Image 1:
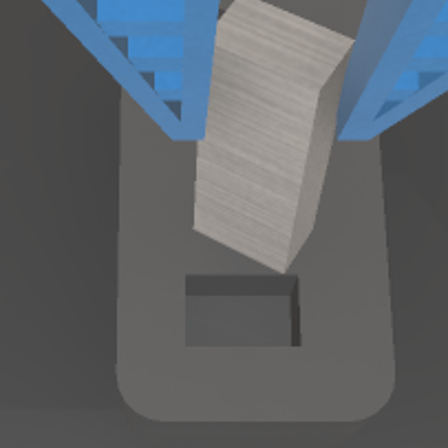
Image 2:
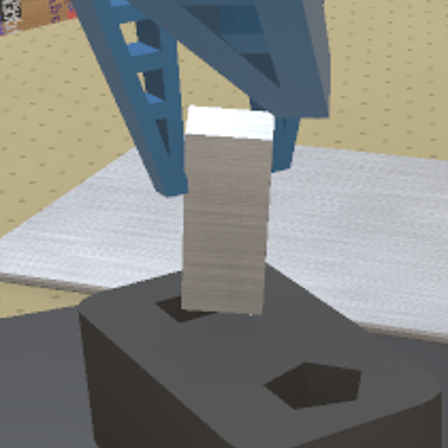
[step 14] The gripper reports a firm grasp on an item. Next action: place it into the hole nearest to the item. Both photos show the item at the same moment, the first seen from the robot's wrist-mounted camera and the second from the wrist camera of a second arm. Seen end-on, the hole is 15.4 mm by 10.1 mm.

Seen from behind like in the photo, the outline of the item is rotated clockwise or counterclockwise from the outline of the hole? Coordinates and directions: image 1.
clockwise
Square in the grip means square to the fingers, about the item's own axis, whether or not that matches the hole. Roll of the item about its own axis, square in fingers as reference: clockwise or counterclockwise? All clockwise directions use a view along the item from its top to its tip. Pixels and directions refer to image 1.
clockwise
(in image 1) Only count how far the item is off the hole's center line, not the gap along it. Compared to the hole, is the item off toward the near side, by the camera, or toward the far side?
Toward the far side, 9.8 mm.
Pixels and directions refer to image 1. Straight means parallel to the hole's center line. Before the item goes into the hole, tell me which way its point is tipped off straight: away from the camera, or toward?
Toward
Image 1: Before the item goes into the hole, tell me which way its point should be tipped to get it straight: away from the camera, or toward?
Away
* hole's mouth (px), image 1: [242, 310]
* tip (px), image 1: [253, 229]
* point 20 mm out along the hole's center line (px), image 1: [253, 263]
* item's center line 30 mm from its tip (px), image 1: [274, 71]
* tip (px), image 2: [223, 297]
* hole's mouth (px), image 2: [206, 301]
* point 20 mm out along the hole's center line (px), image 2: [197, 195]
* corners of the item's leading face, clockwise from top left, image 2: [185, 279], [264, 285], [262, 314], [181, 309]
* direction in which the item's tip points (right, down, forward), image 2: [-0.12, 0.78, 0.62]
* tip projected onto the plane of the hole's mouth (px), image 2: [225, 323]
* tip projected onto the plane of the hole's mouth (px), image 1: [250, 241]
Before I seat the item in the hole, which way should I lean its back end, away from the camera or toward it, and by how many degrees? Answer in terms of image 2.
Away from the camera, by 13 degrees.
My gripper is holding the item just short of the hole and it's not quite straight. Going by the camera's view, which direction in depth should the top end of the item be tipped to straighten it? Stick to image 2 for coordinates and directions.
Away from the camera
